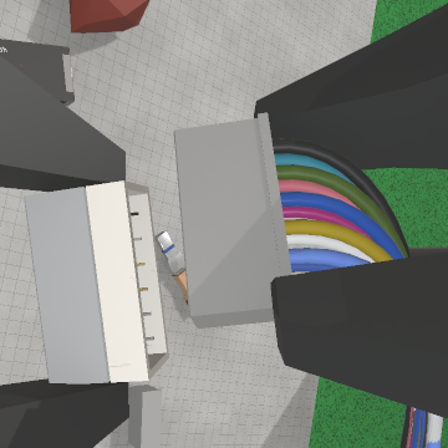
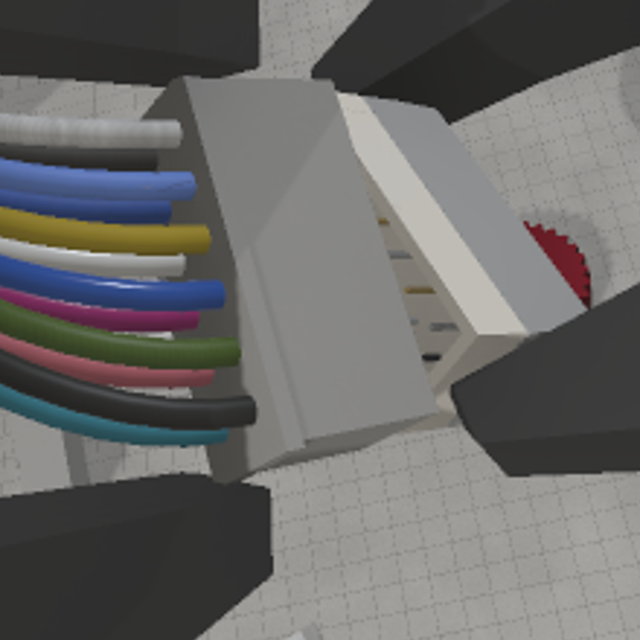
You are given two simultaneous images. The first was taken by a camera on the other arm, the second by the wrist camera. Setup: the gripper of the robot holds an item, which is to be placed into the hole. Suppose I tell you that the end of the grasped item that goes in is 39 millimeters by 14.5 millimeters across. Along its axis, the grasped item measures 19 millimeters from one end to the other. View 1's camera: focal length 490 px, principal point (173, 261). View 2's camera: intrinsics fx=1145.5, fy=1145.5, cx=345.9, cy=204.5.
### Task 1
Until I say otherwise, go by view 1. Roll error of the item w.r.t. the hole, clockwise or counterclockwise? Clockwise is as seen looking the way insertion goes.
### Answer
Clockwise
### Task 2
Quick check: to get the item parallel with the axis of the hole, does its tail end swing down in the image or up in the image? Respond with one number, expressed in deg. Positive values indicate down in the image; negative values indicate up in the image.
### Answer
0
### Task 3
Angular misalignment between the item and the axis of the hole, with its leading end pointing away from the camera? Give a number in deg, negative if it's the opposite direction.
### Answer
-7
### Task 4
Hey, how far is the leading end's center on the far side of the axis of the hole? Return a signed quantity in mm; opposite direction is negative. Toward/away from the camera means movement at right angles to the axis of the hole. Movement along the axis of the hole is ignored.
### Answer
-8.4
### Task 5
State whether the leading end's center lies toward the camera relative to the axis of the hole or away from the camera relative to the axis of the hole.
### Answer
Toward
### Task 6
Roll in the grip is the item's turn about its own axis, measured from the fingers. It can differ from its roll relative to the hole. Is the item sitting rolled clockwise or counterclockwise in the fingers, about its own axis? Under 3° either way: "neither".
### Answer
Counterclockwise
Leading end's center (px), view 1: (185, 230)
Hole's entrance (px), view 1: (148, 277)
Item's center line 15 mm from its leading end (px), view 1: (257, 221)
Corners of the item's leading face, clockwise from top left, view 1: (173, 130), (182, 163), (196, 328), (188, 316)
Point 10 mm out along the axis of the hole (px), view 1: (190, 272)
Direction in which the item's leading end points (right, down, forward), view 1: [-0.99, 0.11, 0.12]
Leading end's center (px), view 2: (349, 263)
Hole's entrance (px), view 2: (351, 253)
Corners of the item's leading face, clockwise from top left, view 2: (272, 139), (334, 80), (441, 412), (364, 449)
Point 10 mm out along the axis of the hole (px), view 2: (290, 252)
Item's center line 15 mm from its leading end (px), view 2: (234, 274)
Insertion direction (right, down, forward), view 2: [0.74, 0.04, 0.67]
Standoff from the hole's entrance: 11.6 mm
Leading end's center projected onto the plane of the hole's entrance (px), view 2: (421, 264)
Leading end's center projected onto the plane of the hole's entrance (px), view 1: (132, 237)
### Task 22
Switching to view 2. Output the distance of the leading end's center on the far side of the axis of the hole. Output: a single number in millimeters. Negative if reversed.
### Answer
-12.4
